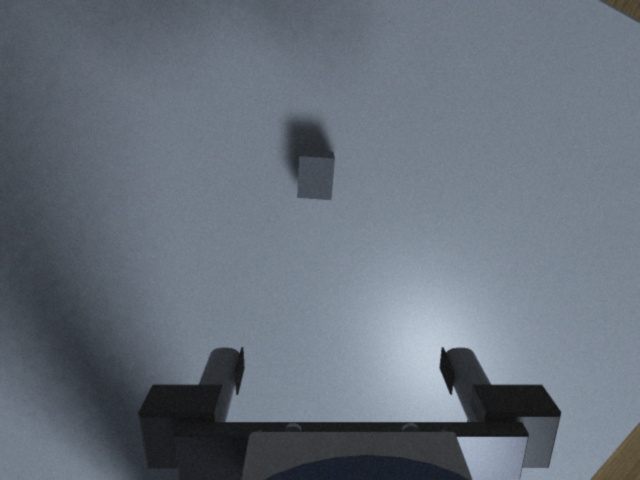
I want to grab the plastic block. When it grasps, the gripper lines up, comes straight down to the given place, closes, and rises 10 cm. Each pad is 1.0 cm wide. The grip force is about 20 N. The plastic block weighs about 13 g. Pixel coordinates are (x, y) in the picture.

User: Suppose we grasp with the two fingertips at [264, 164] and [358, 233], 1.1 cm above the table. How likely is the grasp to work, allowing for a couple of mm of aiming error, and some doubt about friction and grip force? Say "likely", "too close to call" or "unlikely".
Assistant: unlikely
